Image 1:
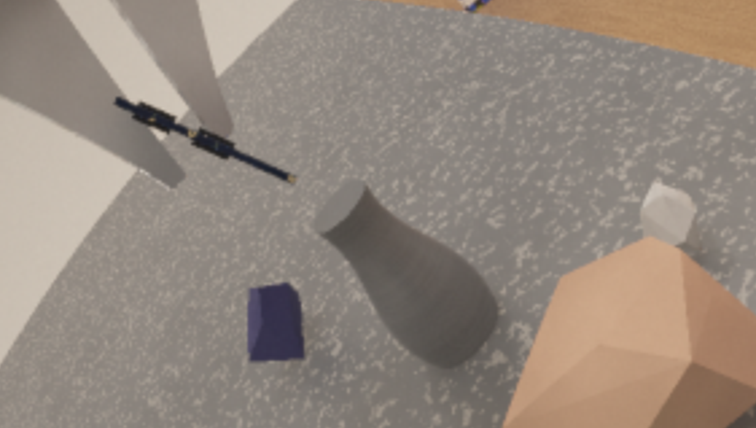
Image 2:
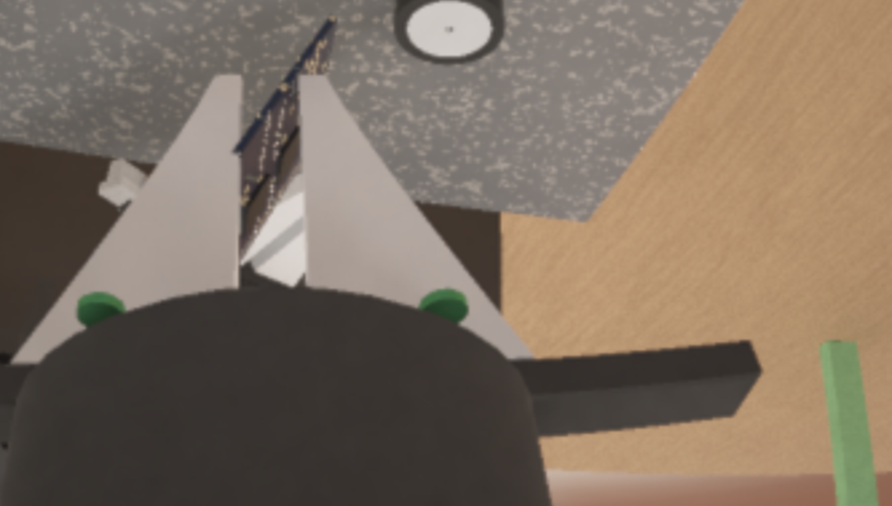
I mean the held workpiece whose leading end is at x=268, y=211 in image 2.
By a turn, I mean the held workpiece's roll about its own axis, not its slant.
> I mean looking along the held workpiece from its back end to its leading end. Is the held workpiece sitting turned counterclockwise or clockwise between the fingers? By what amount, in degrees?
Clockwise, 24 degrees

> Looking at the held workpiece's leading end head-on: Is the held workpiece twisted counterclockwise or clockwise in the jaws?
Counterclockwise

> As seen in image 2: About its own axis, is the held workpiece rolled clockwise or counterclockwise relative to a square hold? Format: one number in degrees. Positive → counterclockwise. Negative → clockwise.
-24

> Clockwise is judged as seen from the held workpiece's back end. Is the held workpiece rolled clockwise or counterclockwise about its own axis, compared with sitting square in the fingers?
Clockwise
